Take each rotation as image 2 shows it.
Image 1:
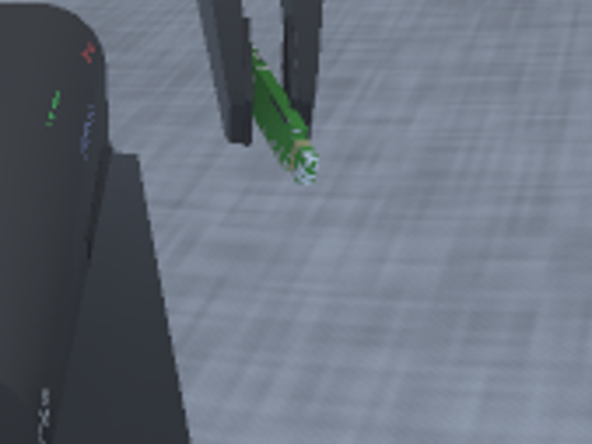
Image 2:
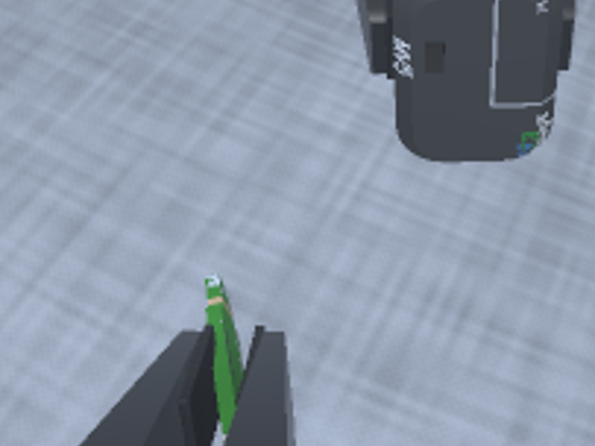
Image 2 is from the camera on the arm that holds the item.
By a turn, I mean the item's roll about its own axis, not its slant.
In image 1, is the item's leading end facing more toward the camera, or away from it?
Toward
